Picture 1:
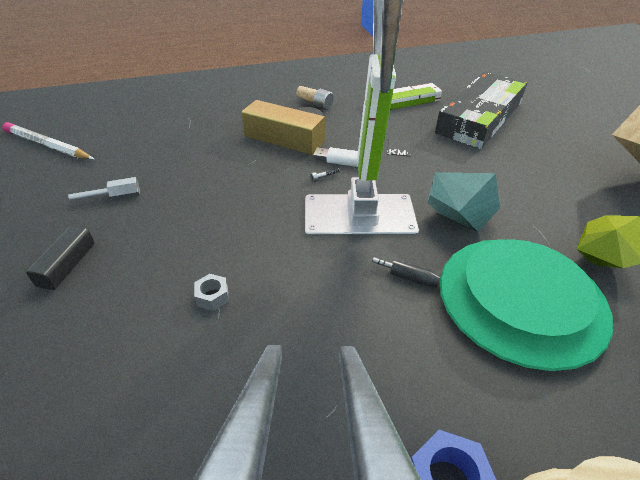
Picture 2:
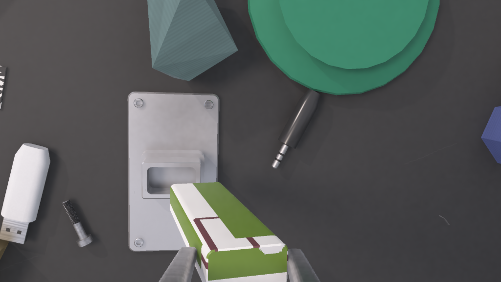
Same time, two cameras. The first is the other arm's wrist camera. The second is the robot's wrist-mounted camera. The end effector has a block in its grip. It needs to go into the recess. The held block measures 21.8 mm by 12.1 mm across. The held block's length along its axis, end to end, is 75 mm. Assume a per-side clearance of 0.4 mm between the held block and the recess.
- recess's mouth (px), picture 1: (364, 188)
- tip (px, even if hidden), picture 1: (367, 169)
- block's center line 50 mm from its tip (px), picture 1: (376, 105)
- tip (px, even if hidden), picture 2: (196, 197)
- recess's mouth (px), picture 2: (171, 180)
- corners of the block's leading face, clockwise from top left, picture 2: (170, 185), (221, 182), (220, 208), (170, 212)
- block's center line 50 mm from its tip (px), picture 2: (224, 237)
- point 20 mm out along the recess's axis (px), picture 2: (169, 191)
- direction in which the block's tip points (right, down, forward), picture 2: [-0.29, -0.13, 0.95]
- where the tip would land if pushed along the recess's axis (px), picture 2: (195, 183)
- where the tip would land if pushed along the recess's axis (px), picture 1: (364, 197)
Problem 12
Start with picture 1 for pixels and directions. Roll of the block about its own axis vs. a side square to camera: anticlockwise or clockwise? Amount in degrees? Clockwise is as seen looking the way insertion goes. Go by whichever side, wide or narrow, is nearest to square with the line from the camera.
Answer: anticlockwise, 11°
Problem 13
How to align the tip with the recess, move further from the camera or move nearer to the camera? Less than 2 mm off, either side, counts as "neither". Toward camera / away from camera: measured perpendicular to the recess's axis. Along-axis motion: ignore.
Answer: further
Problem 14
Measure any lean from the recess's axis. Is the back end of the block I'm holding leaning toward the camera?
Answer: Yes.
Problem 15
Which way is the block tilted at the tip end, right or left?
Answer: Left
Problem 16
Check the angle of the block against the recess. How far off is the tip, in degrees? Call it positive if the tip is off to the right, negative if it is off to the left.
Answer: -2°
